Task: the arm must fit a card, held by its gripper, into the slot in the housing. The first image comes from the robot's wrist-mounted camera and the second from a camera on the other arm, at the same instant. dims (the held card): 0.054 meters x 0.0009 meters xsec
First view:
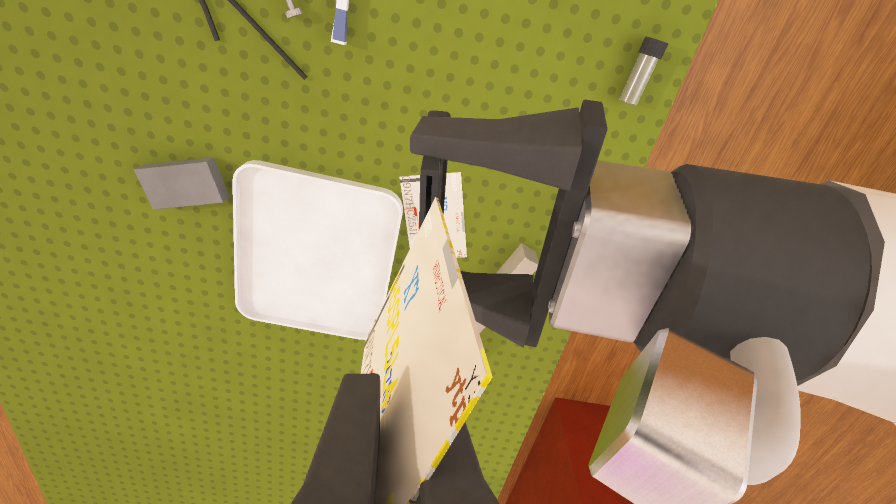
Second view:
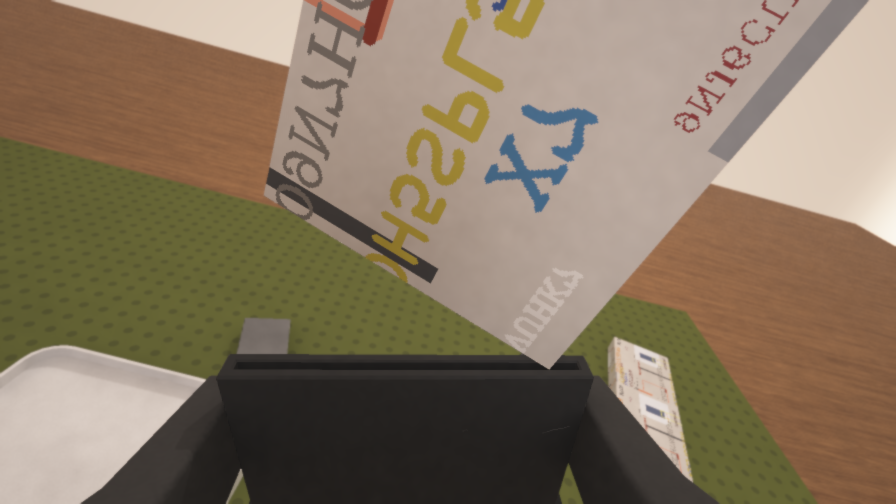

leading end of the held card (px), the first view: [399, 272]
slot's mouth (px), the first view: [426, 247]
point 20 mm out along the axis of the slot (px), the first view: [420, 289]
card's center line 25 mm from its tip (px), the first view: [399, 310]
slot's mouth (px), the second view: [412, 364]
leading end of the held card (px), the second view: [402, 279]
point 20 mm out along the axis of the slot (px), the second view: [414, 256]
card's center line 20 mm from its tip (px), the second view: [452, 175]
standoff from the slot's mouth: 11.5 mm
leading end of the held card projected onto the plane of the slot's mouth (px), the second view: [402, 334]
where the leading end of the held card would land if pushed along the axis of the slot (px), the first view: [404, 249]
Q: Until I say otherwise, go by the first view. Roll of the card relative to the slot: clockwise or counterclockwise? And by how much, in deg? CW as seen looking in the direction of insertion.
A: 23 degrees clockwise
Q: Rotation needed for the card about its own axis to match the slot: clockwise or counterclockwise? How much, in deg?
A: 23 degrees counterclockwise
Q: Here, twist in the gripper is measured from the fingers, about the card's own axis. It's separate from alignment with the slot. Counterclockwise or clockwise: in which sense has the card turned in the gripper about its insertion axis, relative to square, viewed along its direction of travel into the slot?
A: Clockwise
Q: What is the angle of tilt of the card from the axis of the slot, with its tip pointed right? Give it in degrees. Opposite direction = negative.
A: -5
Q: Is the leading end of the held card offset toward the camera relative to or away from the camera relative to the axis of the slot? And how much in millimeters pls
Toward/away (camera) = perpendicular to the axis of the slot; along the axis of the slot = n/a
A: 2.6 mm away
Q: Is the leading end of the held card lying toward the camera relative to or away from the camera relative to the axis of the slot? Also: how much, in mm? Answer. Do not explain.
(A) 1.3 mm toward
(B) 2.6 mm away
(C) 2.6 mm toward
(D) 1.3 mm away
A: B
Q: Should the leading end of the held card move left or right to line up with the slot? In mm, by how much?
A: 7.1 mm right
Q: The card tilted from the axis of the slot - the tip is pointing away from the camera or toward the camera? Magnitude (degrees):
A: 20 degrees away
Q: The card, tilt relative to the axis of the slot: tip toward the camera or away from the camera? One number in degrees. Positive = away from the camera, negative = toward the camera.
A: 20
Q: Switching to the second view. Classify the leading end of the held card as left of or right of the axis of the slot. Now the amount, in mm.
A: 1.7 mm left
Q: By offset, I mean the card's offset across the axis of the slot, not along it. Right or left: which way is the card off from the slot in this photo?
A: It's off to the left.
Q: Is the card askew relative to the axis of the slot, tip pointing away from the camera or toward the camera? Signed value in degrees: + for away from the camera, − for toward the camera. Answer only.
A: 8
